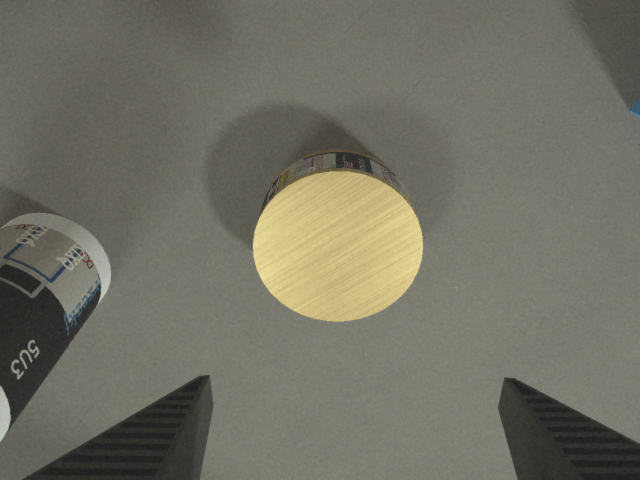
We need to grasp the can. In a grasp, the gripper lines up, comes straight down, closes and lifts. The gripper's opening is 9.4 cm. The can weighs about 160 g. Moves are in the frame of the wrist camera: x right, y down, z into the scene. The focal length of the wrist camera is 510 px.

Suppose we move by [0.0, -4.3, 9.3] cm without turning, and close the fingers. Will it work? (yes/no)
yes

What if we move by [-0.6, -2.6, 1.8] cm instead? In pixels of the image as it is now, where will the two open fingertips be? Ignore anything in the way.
[205, 305] and [466, 306]
